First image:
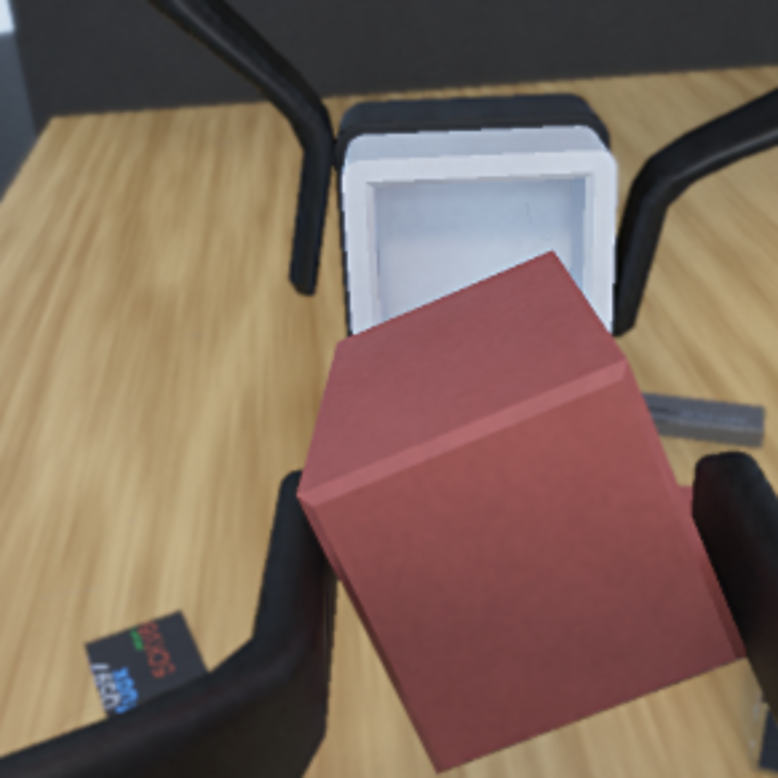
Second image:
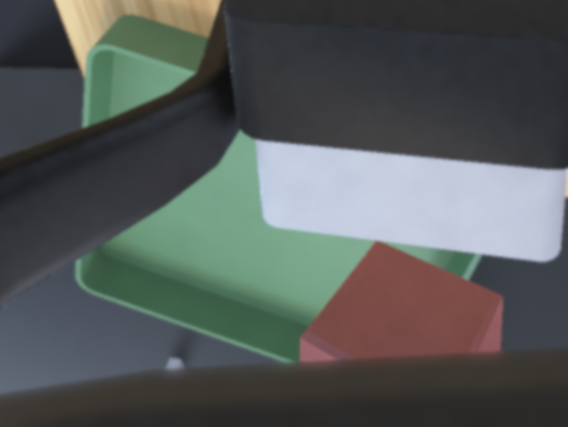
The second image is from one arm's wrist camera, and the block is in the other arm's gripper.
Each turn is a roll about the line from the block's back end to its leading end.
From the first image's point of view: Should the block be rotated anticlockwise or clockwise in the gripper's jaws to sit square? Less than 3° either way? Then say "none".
Clockwise

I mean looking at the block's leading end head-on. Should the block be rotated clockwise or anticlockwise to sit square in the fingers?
Anticlockwise

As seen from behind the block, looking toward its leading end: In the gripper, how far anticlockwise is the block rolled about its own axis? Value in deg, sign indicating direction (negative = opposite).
21.4

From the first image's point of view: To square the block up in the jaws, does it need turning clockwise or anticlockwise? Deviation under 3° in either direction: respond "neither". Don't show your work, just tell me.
Clockwise
